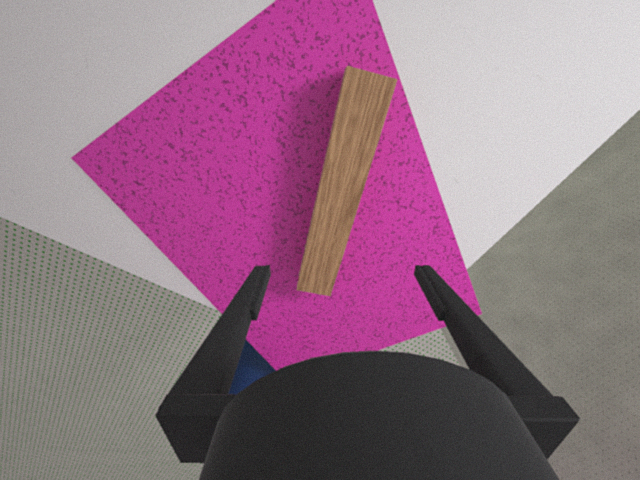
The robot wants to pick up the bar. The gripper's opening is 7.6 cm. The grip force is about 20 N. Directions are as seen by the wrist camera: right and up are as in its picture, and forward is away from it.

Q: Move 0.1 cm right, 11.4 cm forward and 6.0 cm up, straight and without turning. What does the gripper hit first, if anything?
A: Nothing

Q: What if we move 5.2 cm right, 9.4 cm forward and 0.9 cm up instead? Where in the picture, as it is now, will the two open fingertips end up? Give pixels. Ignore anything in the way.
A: [348, 247] and [434, 246]

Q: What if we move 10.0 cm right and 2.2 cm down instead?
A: [458, 309] and [603, 310]
